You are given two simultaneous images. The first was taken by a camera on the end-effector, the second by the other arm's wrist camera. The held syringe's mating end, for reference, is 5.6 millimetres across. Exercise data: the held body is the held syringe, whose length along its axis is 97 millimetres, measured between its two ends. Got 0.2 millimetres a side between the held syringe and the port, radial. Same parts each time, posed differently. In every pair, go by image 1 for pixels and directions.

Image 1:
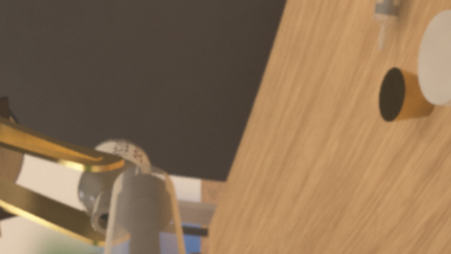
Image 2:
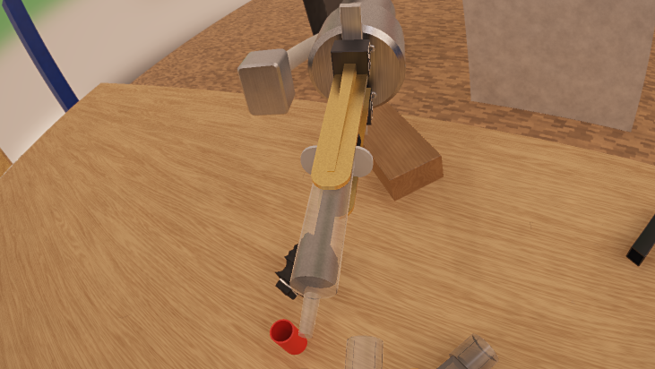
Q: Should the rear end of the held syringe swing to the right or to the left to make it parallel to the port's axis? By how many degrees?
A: 2° left
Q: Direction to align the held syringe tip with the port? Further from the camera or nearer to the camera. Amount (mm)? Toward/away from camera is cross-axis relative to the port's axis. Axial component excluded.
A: 21 mm further

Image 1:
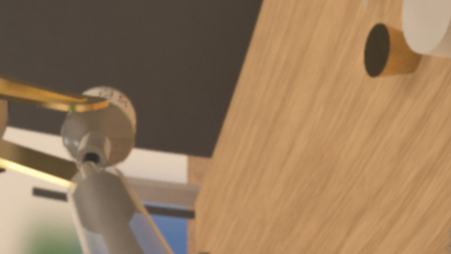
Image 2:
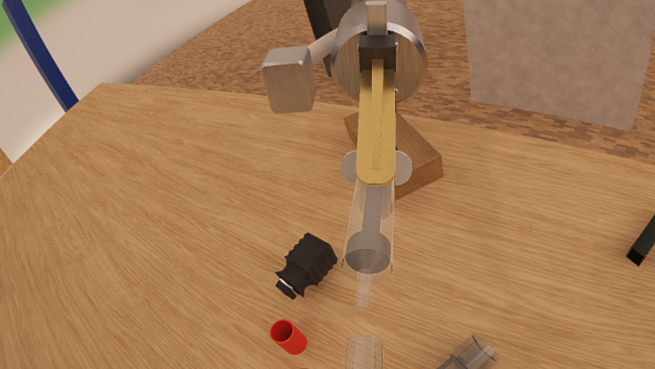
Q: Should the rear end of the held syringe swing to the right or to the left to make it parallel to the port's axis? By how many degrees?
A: 14° left
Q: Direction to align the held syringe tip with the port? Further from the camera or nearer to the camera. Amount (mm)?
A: 1 mm further

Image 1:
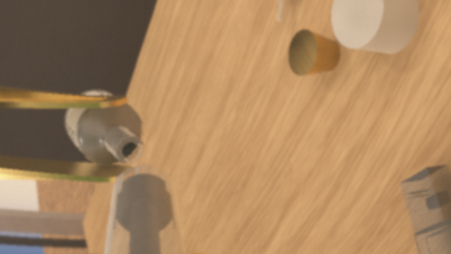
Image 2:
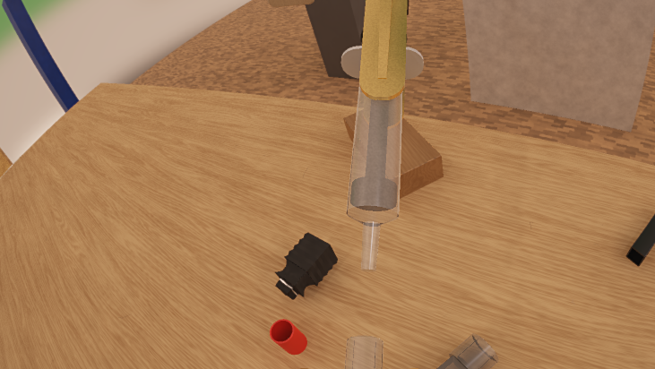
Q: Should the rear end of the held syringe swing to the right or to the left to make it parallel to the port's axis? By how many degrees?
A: 18° right
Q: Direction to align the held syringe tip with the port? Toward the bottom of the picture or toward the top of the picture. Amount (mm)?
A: 0 mm
